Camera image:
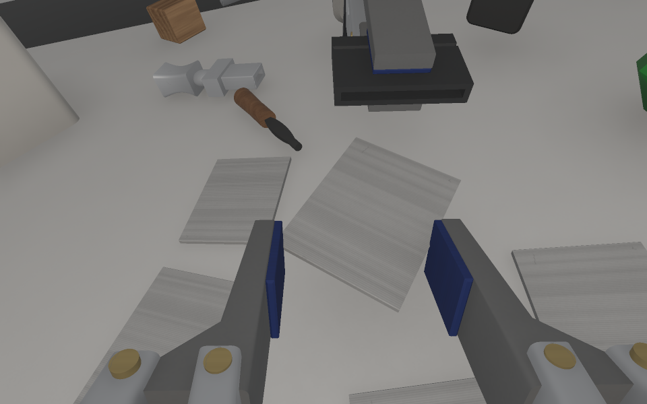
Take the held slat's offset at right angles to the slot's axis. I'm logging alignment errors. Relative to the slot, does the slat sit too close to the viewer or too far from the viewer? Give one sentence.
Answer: It sits too far from the viewer.

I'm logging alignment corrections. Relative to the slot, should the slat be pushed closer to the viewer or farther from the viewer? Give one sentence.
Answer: It should be pushed closer to the viewer.

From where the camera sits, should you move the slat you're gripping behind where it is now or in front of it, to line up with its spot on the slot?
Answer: In front

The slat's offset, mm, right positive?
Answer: -3.3 mm

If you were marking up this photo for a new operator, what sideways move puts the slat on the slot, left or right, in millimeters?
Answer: Right, 3.3 mm

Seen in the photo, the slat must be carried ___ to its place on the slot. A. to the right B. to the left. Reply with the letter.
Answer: A

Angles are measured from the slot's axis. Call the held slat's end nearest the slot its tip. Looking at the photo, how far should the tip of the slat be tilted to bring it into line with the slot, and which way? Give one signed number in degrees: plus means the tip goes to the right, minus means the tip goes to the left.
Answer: -29°

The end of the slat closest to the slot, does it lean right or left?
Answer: It leans right.

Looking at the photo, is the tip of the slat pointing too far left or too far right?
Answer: It's pointing too far right.

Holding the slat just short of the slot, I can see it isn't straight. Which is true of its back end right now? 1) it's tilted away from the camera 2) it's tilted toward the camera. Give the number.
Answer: 2

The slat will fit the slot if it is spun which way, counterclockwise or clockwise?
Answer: counterclockwise

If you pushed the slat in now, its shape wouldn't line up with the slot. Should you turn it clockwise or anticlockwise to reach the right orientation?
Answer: Turn it anticlockwise.
